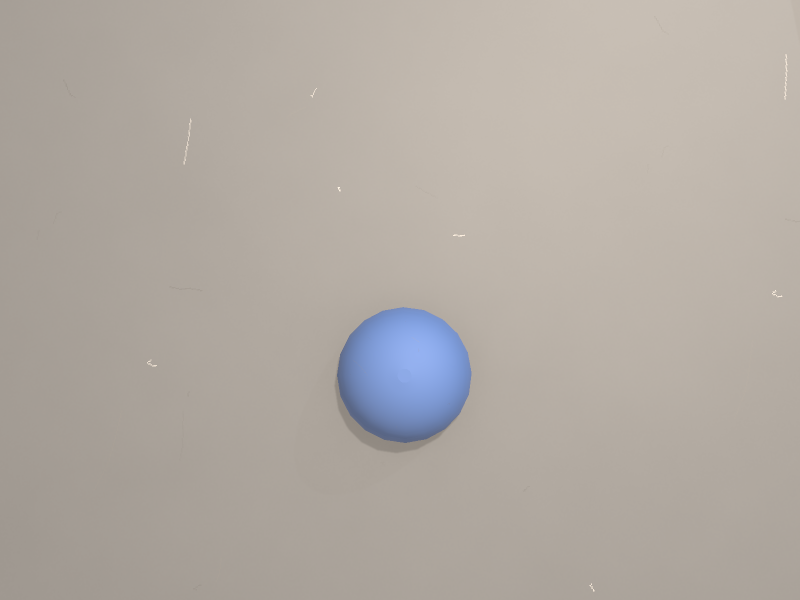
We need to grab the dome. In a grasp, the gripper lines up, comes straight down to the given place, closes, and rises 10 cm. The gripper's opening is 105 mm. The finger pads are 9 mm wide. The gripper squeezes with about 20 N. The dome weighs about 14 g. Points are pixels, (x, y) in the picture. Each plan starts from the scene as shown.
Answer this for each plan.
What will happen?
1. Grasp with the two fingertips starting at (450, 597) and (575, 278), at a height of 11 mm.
The fingers miss it, and close on air.
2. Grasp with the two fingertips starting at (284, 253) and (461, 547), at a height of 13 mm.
It slips out of the fingers as they lift.
